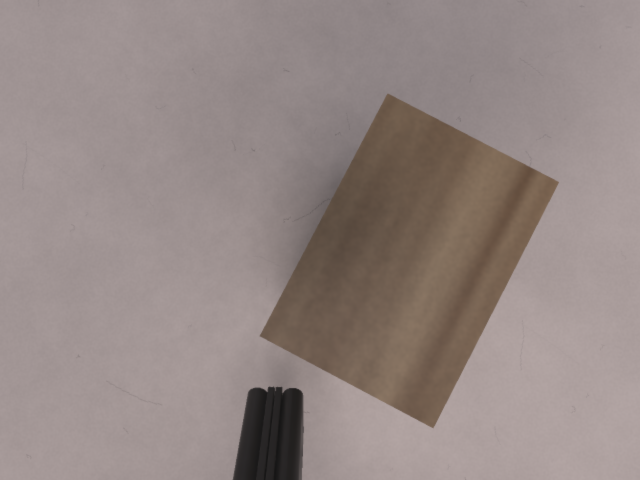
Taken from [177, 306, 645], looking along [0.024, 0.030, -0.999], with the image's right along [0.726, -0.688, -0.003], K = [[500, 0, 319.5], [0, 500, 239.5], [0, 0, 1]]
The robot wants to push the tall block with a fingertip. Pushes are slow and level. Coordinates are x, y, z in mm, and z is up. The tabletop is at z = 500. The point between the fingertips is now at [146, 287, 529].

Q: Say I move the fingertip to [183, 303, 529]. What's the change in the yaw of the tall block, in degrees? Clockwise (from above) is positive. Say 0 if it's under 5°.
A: 24
